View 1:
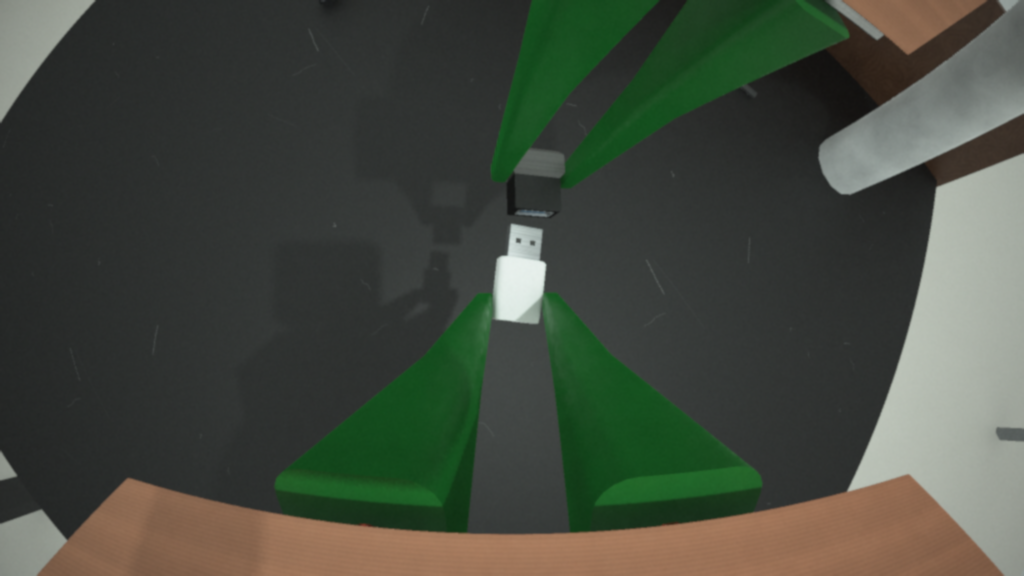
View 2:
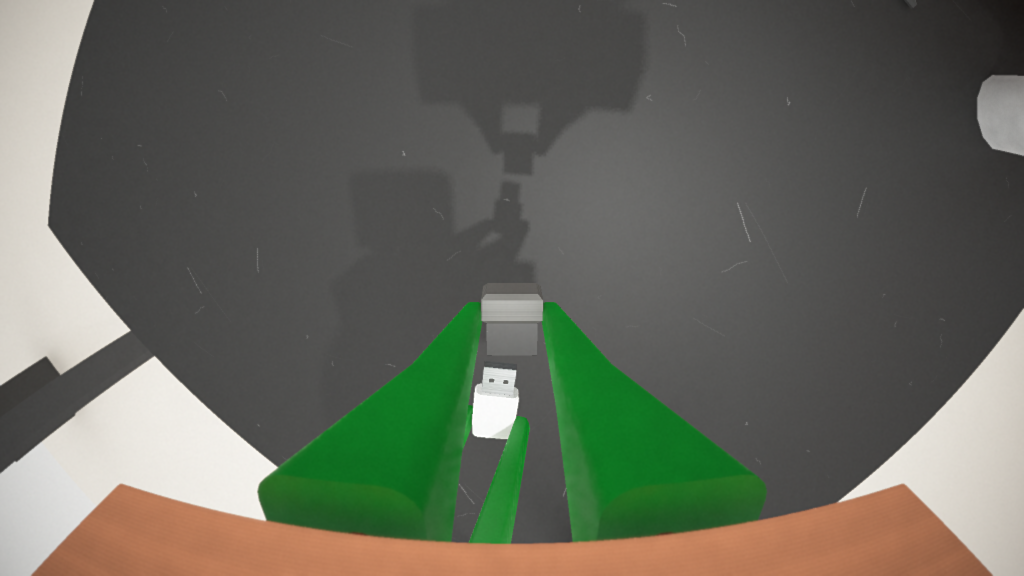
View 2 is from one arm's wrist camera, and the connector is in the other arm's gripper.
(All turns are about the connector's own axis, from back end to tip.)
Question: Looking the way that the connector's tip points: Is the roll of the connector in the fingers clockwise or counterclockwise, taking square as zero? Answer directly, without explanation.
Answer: clockwise

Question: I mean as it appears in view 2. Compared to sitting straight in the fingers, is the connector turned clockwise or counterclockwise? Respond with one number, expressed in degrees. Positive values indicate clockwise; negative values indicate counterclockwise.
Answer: -18

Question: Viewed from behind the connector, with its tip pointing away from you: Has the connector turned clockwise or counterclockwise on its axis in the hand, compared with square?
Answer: clockwise

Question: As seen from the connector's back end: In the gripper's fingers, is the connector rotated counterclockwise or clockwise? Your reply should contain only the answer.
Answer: clockwise
